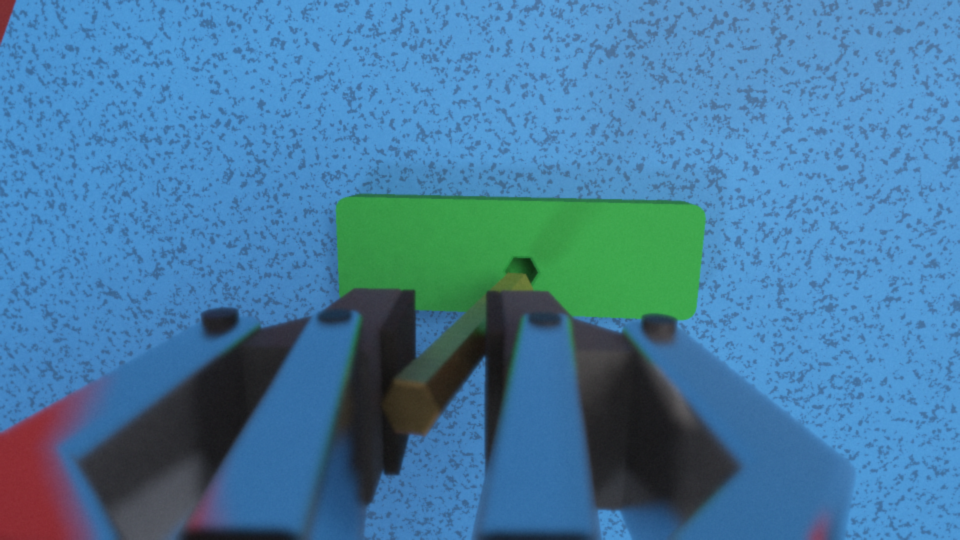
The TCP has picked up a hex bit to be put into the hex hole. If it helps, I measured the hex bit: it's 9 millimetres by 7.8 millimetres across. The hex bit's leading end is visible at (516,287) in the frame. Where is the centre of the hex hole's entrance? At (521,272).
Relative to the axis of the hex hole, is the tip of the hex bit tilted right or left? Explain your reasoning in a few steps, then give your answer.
Tip at (516,287)
50 mm back along its center line: (460,351)
If it were straight, that would be at (510,357)
The difference has a component of 50.5 px left
At about 5.71 px/mm, that's 50.5 / 5.71 = 8.8 mm
Its tail end leans asin(8.8 / 50) = 10° that way, so its tip points right
So: right

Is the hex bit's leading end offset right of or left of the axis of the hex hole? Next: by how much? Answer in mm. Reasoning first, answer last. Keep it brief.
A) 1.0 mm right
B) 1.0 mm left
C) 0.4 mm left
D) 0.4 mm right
Tip at (516,287), hex hole at (521,272)
Gap along the axis ≈ 11.2 mm
Pushed straight in, it lands at (517,277)
Its miss has a component of 3.7 px left
Scale that way ≈ 3.56 px/mm
Offset = 3.7 / 3.56 = 1.0 mm
So: B

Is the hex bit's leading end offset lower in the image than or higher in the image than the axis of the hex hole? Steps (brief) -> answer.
Tip at (516,287), hex hole at (521,272)
Gap along the axis ≈ 11.2 mm
Pushed straight in, it lands at (517,277)
Its miss has a component of 5.3 px down in the image
Scale that way ≈ 3.46 px/mm
Offset = 5.3 / 3.46 = 1.5 mm
So: lower

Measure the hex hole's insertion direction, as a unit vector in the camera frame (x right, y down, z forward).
[0.09, -0.21, 0.97]

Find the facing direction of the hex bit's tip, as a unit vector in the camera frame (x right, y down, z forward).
[0.26, -0.19, 0.95]

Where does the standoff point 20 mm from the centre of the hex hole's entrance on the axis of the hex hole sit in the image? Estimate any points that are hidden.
(520,290)
